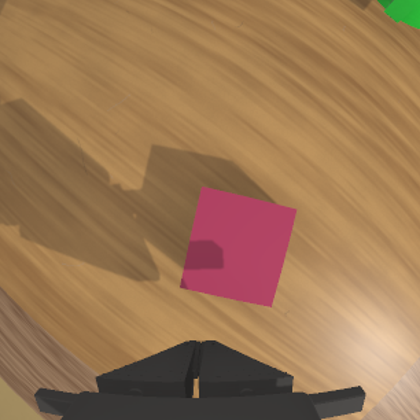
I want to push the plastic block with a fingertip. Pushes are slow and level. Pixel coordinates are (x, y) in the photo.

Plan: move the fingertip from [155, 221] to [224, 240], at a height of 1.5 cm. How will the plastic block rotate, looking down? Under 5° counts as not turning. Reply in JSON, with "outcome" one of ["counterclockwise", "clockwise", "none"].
{"outcome": "none"}
